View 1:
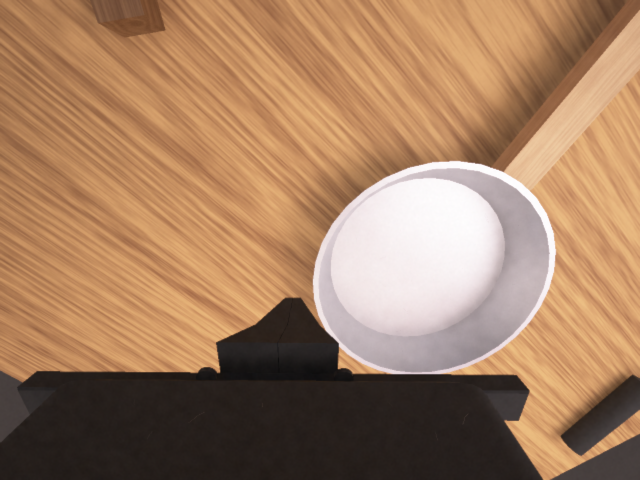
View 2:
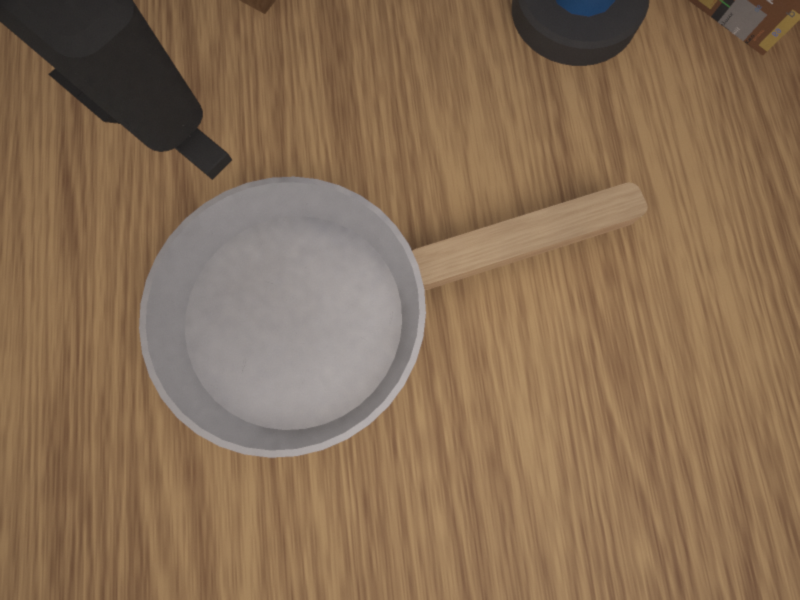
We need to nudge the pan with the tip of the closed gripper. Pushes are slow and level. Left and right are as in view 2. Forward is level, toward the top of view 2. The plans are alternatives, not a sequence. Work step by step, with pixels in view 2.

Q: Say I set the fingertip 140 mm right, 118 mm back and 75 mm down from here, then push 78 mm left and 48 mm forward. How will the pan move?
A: Center of mass: [310, 310]
Path: [443, 390] to [310, 307]
Looking along the push, its line passes 1 mm right of the center of mass.
That leaves almost no lever to turn it.
Answer: It slides along with almost no turn.

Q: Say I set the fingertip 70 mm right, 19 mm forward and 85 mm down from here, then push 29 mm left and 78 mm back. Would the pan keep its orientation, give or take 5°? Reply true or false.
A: Center of mass: [310, 310]
Path: [329, 177] to [278, 293]
Looking along the push, its line passes 24 mm right of the center of mass.
Pushing on the right turns it counterclockwise.
Answer: false

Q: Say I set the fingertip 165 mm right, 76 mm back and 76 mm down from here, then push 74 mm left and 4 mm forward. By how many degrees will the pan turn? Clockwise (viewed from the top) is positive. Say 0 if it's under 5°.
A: Center of mass: [310, 310]
Path: [485, 319] to [359, 313]
Looking along the push, its line passes 1 mm left of the center of mass.
That leaves almost no lever to turn it.
Answer: 0

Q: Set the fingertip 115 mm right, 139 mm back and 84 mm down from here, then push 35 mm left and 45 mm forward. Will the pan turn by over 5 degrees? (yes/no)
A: Center of mass: [310, 310]
Path: [399, 429] to [340, 352]
Looking along the push, its line passes 1 mm left of the center of mass.
That leaves almost no lever to turn it.
Answer: no
